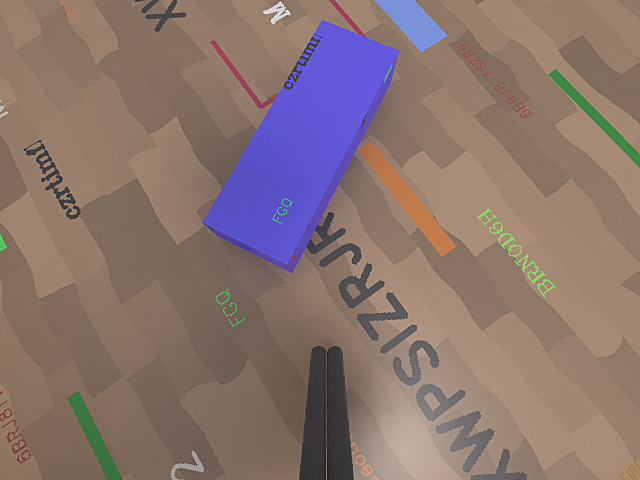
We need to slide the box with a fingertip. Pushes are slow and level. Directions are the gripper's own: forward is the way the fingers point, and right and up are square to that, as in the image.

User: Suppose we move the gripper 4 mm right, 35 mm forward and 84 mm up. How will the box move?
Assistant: It slides along with almost no turn.
